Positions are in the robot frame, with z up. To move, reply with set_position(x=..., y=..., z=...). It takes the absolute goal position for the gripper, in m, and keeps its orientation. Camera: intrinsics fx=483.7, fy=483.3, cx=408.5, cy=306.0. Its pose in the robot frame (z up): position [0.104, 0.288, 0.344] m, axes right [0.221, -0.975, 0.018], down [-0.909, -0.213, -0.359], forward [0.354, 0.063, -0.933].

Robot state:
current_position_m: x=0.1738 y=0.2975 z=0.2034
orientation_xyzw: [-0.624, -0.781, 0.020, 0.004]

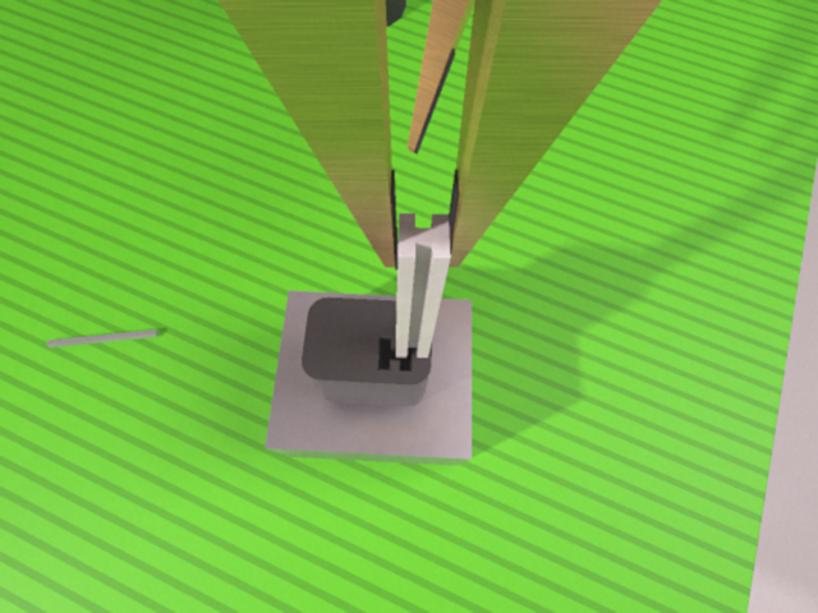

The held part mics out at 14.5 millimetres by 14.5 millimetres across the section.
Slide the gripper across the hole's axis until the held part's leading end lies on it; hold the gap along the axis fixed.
set_position(x=0.1669, y=0.3038, z=0.2034)
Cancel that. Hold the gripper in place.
set_position(x=0.1738, y=0.2975, z=0.2034)
